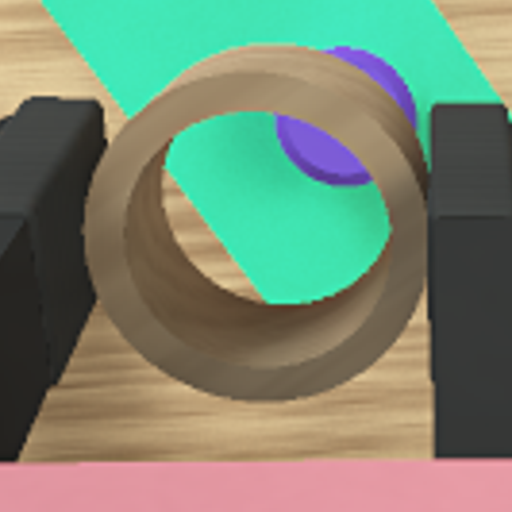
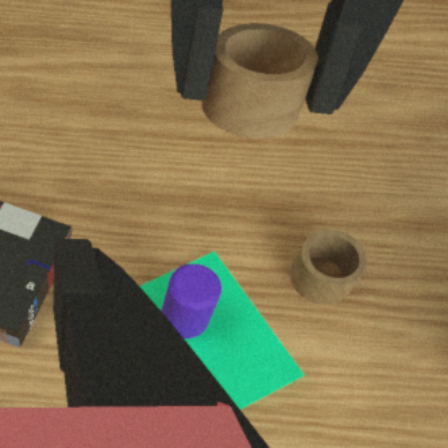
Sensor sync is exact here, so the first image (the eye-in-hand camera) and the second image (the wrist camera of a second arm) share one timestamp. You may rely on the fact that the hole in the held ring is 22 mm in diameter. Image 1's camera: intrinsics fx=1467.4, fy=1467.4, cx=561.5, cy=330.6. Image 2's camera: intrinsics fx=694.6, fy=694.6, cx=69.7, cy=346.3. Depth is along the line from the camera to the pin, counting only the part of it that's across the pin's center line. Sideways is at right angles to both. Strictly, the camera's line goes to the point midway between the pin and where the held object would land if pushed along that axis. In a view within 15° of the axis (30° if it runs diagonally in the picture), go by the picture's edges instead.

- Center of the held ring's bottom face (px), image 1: [280, 193]
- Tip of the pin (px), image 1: [343, 117]
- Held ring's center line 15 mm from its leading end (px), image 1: [263, 233]
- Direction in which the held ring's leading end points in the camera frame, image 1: [-0.08, -0.31, 0.95]
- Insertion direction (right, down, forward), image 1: [-0.08, -0.13, 0.99]
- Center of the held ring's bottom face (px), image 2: [249, 108]
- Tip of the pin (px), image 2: [196, 283]
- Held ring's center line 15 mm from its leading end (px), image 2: [262, 61]
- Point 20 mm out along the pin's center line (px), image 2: [205, 256]
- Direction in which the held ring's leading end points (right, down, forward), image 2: [-0.03, 0.59, 0.81]
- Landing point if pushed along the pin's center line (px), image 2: [197, 265]
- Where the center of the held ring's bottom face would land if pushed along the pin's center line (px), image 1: [343, 173]
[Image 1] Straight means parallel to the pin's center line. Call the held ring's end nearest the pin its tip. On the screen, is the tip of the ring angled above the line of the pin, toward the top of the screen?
Yes
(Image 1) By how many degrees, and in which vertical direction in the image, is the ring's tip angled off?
11° up
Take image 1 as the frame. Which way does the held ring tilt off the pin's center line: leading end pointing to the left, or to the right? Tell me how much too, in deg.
0°
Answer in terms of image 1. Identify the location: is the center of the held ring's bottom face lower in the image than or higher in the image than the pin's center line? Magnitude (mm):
Lower, 8.5 mm
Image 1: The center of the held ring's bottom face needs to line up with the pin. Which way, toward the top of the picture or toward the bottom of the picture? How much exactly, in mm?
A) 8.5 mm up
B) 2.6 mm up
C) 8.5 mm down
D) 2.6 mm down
A
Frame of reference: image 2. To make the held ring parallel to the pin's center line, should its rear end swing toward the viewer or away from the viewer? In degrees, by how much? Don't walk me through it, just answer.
Toward, 11°
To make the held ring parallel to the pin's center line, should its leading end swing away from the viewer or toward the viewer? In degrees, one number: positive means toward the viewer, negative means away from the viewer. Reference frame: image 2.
-11
